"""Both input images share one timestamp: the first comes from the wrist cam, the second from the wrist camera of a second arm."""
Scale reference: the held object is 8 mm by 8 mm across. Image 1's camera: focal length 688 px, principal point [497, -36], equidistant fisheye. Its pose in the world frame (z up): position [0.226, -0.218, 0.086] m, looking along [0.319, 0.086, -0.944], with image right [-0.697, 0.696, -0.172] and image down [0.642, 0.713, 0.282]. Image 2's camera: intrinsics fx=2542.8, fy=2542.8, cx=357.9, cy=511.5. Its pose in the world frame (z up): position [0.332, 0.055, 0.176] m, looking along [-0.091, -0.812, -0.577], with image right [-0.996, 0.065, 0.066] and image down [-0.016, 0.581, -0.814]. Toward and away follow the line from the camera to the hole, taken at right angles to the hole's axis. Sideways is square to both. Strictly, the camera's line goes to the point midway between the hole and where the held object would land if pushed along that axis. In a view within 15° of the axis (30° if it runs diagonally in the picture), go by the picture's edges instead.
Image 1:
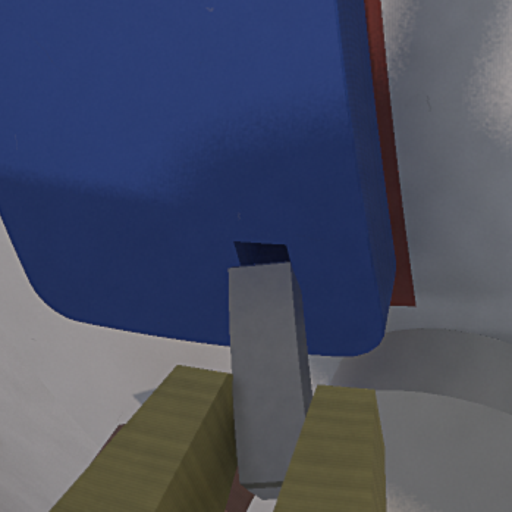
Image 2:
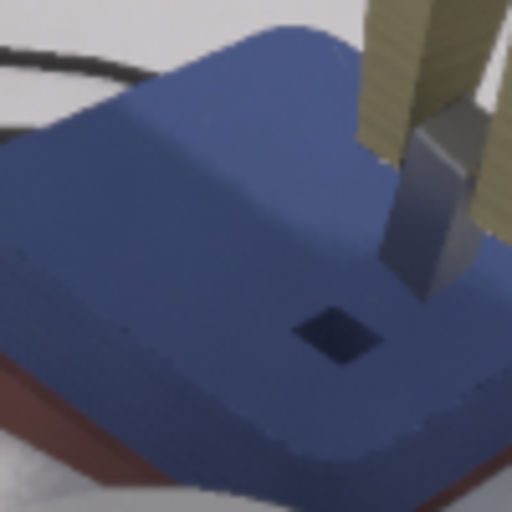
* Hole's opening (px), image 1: [265, 264]
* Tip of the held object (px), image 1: [265, 276]
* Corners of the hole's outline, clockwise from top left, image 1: [233, 241], [286, 244], [297, 286], [245, 282]
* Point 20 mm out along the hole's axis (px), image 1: [225, 361]
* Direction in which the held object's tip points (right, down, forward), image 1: [-0.24, -0.58, 0.78]
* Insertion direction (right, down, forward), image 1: [0.00, -0.28, 0.96]
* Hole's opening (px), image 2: [338, 335]
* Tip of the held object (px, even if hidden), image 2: [424, 264]
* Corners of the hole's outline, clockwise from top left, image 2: [289, 330], [334, 304], [386, 340], [342, 367]
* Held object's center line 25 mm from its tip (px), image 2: [460, 151]
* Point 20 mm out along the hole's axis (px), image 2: [372, 199]
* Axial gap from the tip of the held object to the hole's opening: 1.05 cm
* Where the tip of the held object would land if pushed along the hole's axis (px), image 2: [405, 333]
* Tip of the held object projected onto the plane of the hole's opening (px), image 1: [285, 228]

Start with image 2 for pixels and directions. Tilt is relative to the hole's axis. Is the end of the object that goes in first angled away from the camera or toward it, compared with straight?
away

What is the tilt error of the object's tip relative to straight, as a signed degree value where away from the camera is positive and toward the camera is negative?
+24°

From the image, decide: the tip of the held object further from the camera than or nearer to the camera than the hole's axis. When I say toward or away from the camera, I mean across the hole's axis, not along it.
Further

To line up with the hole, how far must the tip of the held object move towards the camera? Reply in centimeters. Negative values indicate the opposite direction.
+0.37

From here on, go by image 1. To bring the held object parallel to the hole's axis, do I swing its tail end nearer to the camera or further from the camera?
Nearer
